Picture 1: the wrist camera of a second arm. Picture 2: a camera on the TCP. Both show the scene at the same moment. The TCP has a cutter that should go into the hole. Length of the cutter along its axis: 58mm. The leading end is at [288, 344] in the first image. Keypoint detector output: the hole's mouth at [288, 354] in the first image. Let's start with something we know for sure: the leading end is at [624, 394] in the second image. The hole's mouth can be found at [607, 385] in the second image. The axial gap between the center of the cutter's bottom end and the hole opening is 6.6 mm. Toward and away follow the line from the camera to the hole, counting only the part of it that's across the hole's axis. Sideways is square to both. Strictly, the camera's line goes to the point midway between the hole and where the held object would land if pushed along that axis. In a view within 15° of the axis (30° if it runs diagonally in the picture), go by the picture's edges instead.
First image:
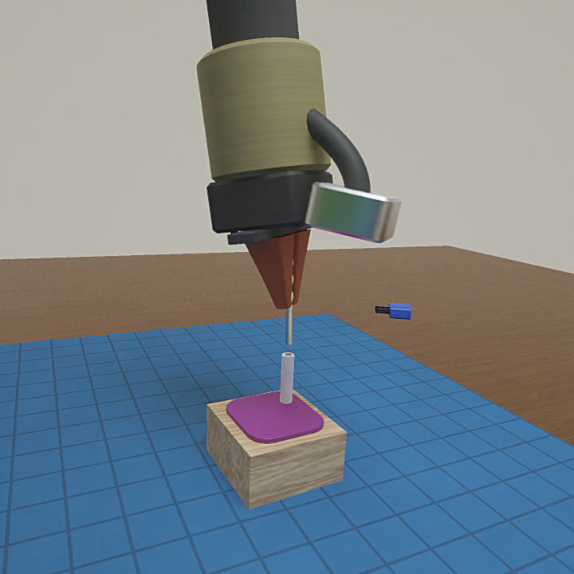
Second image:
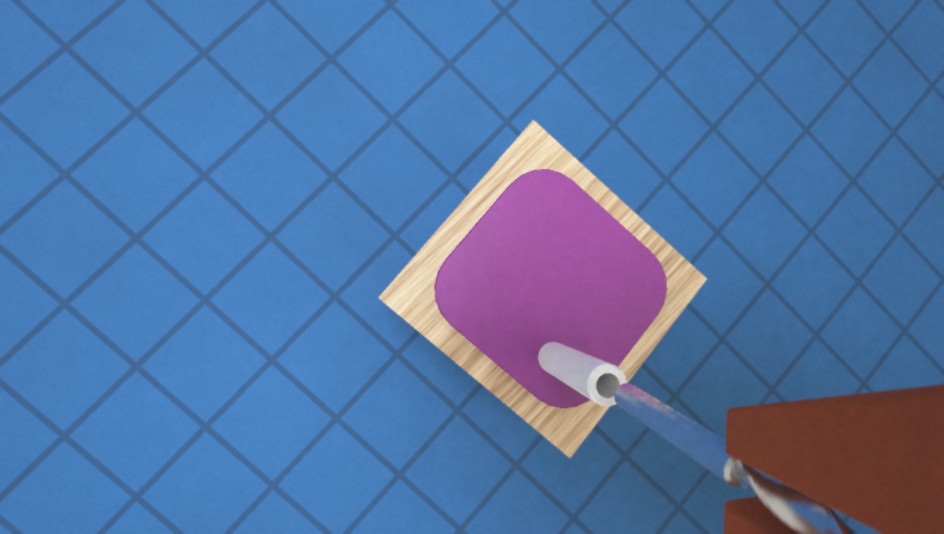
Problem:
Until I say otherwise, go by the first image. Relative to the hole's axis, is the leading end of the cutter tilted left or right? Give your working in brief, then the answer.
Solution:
Leading end at [288, 344]
20 mm back along its center line: [289, 314]
If it were straight, that would be at [290, 315]
The difference has a component of 1.1 px left
At about 1.56 px/mm, that's 1.1 / 1.56 = 0.7 mm
Its back end leans asin(0.7 / 20) = 2° that way, so its leading end points right
Answer: Right
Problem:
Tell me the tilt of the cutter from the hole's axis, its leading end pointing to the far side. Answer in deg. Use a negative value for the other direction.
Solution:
-8
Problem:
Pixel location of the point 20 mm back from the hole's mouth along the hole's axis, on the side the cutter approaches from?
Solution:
[289, 325]
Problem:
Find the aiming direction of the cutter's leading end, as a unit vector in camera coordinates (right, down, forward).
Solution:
[-0.02, 0.99, 0.10]
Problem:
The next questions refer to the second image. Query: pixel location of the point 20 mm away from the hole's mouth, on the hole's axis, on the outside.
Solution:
[667, 416]
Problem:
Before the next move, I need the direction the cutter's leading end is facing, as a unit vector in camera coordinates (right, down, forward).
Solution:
[-0.22, -0.08, 0.97]
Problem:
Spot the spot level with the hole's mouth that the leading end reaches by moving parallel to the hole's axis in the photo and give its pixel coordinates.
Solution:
[607, 385]
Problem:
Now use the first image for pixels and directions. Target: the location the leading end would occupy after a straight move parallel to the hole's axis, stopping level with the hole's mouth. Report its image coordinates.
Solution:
[288, 354]
